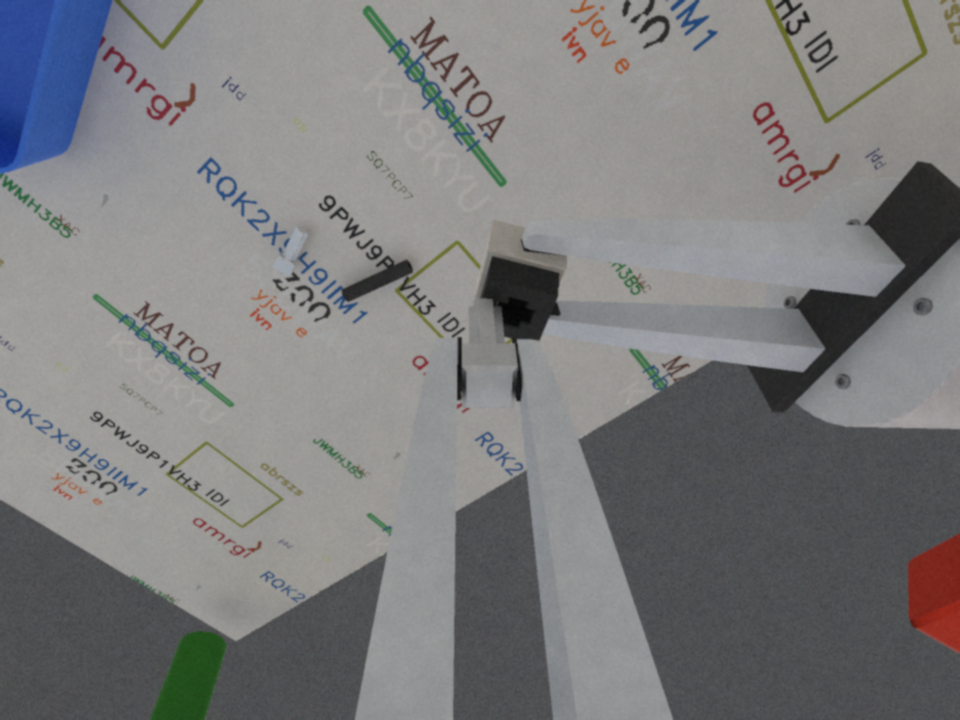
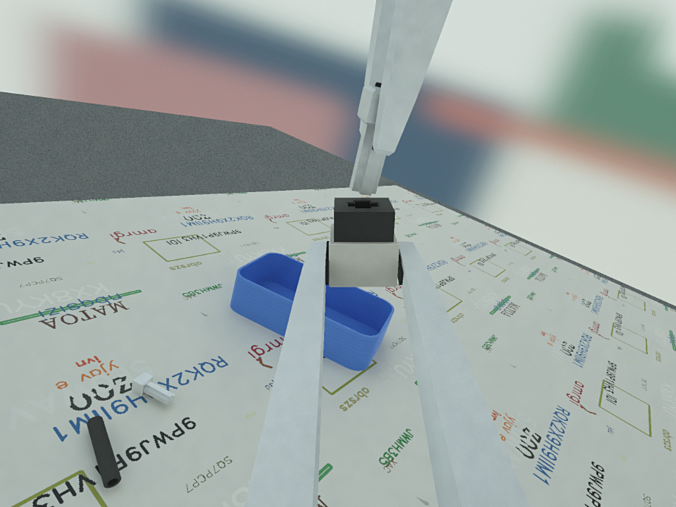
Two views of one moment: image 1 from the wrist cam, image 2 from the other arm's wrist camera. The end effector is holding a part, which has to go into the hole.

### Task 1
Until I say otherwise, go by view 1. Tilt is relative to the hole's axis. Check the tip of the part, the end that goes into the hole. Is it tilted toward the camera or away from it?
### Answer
Away from it

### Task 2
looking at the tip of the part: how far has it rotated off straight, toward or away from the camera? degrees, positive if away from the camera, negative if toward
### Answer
+11°

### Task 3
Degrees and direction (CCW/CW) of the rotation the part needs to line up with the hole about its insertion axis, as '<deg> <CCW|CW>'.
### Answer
12 CW

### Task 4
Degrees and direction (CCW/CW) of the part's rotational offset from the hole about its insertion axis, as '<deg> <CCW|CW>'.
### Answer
12 CCW

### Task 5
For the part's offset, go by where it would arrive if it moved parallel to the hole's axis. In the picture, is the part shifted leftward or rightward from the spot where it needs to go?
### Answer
It's shifted leftward.

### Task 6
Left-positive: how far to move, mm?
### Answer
-7.6 mm

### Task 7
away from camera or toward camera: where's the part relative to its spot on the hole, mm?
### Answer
toward camera, 1.2 mm
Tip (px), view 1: (484, 312)
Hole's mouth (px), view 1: (514, 313)
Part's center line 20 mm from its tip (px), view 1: (487, 358)
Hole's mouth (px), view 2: (362, 204)
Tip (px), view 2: (362, 190)
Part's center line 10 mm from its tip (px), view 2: (369, 161)
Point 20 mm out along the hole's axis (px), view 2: (364, 138)
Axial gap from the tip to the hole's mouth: 2.7 mm
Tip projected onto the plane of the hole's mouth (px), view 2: (362, 198)
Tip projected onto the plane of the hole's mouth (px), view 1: (485, 305)
